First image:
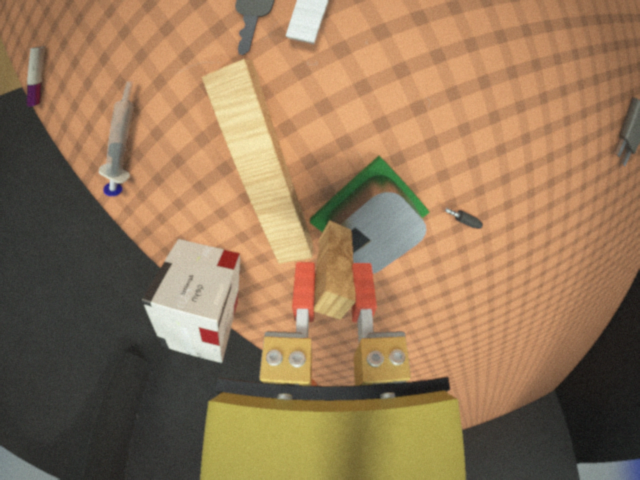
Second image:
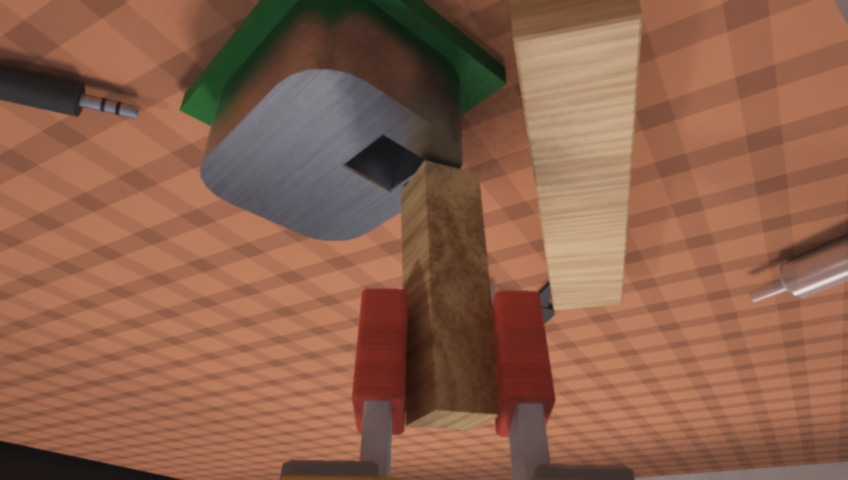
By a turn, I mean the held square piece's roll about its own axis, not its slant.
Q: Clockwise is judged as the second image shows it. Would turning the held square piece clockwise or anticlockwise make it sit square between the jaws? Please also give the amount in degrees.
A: anticlockwise, 24 degrees

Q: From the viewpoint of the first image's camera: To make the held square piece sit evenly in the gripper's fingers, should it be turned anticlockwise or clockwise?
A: anticlockwise

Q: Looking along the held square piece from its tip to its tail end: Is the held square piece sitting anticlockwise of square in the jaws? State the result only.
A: yes

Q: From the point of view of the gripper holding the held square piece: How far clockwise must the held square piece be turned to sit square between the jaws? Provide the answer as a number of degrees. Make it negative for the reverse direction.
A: -24

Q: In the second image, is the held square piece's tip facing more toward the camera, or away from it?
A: away
